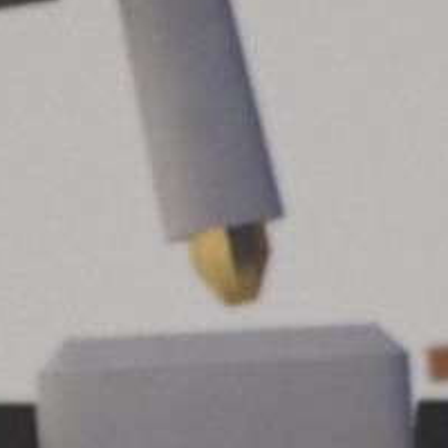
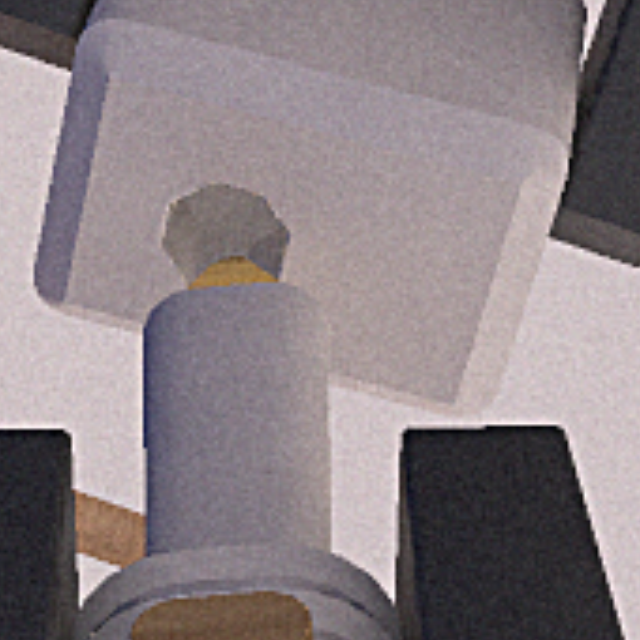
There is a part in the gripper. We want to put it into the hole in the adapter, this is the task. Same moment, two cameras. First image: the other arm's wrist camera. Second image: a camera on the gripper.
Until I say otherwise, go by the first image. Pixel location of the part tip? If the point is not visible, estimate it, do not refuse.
[242, 304]

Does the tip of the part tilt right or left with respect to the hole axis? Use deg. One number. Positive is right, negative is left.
+10

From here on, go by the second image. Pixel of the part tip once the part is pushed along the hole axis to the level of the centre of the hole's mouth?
[242, 254]

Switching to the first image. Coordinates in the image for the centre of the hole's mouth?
[258, 330]

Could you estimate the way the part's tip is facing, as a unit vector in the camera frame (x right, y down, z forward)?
[0.22, 0.98, -0.01]

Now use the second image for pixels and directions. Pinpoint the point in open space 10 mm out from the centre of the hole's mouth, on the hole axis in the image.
[194, 330]

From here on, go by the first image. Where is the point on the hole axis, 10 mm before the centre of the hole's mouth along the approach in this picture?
[252, 210]

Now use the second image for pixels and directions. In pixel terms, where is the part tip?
[235, 274]

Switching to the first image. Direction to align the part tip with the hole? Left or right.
Right

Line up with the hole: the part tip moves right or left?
Right

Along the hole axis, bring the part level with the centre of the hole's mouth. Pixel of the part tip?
[243, 331]

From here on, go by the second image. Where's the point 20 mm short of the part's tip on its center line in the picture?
[237, 483]

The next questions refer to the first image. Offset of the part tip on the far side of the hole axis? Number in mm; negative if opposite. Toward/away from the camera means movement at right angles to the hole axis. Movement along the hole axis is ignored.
+1

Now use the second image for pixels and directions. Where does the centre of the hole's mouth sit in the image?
[223, 240]
